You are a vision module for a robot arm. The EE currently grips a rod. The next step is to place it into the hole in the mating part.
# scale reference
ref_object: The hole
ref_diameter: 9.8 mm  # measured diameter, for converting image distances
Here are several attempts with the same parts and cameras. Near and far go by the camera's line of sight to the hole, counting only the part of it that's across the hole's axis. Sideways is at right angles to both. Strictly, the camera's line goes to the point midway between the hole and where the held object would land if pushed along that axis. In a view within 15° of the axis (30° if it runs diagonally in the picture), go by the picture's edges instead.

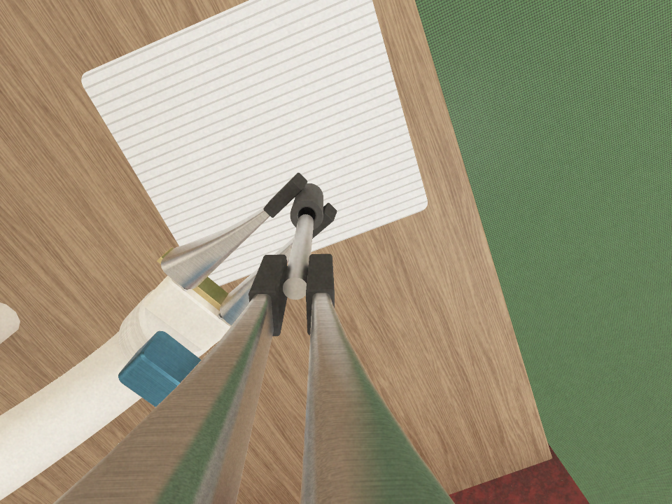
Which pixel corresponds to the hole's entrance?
(306, 216)
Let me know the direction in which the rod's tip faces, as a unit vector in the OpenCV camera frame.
[-0.03, -0.37, 0.93]

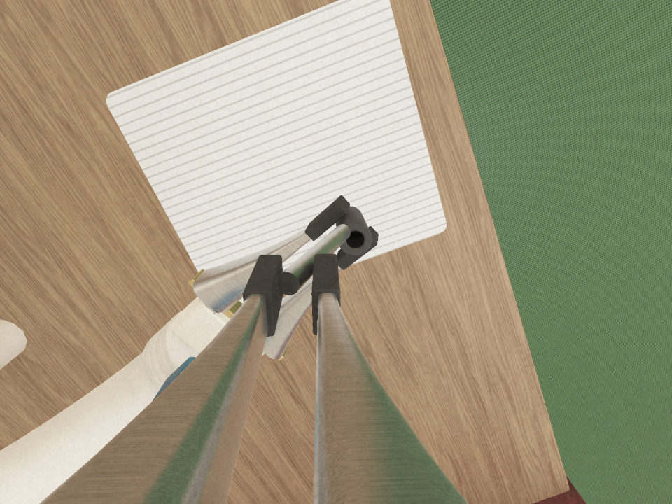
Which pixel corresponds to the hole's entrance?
(355, 240)
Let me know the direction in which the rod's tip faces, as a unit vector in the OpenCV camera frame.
[0.26, -0.28, 0.92]

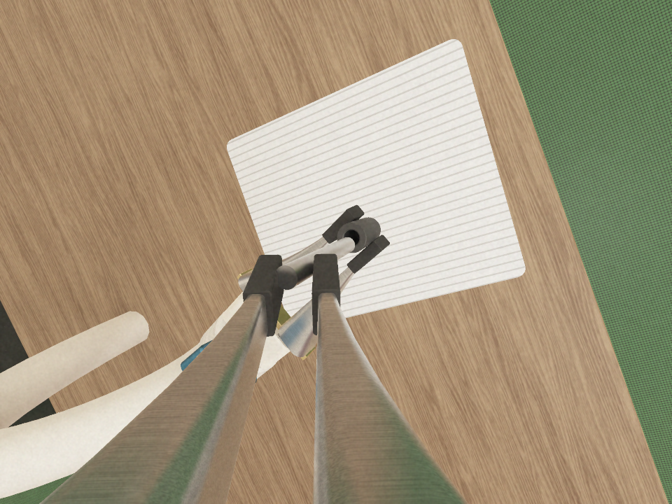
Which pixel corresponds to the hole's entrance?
(351, 238)
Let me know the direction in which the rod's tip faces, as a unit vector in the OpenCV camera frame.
[0.30, -0.16, 0.94]

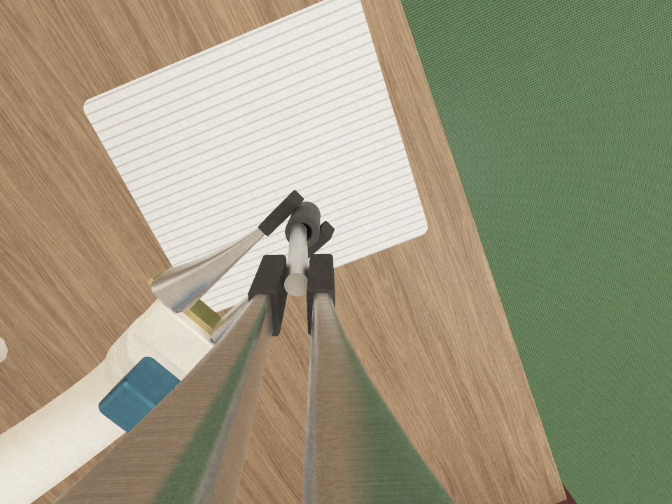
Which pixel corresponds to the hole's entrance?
(302, 232)
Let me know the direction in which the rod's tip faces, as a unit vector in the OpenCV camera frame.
[-0.09, -0.29, 0.95]

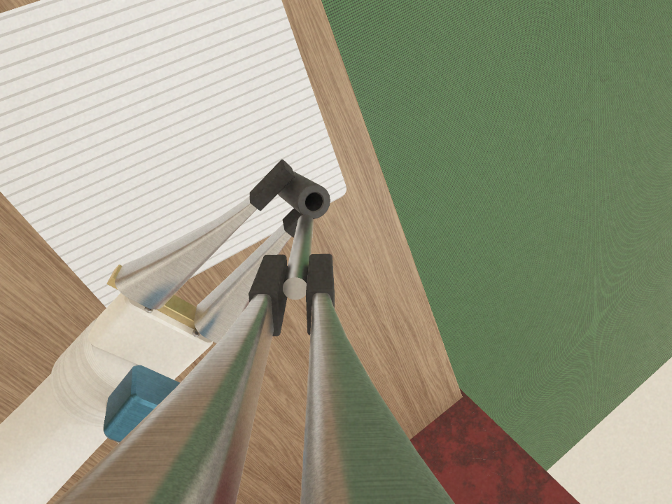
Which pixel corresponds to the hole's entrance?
(314, 202)
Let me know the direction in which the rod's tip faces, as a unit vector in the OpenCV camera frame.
[-0.03, -0.37, 0.93]

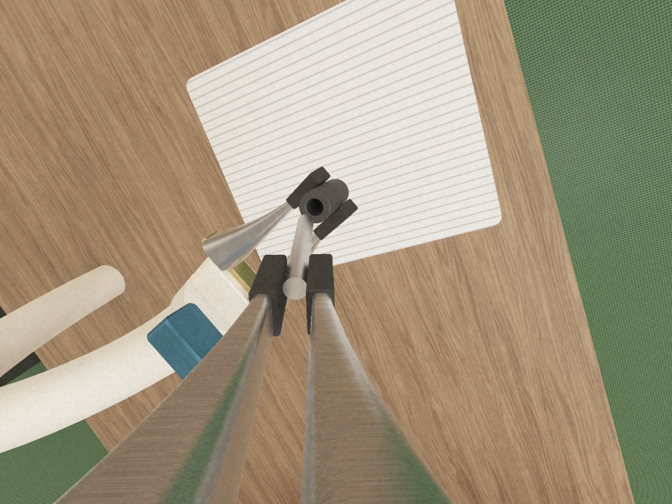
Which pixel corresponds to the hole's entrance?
(314, 207)
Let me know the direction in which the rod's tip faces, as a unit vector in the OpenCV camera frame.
[-0.03, -0.37, 0.93]

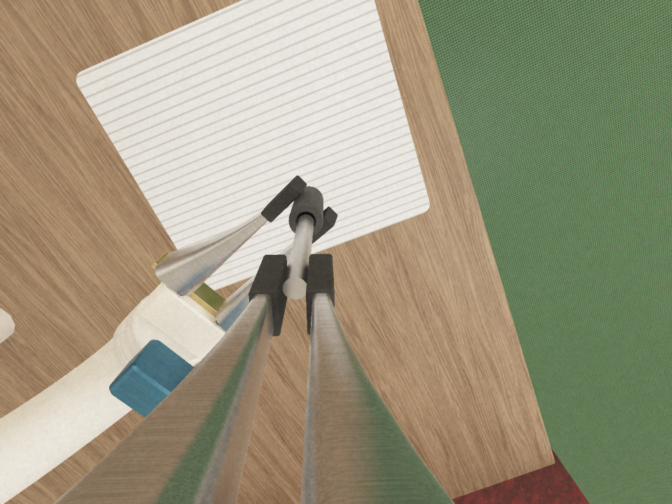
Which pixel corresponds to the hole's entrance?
(305, 221)
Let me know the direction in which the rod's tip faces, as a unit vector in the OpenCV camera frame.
[-0.03, -0.37, 0.93]

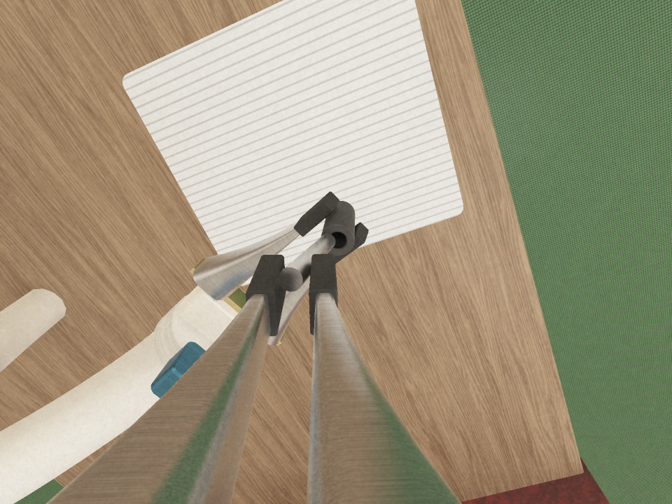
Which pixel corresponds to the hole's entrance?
(337, 240)
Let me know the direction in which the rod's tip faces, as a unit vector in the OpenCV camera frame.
[0.14, -0.20, 0.97]
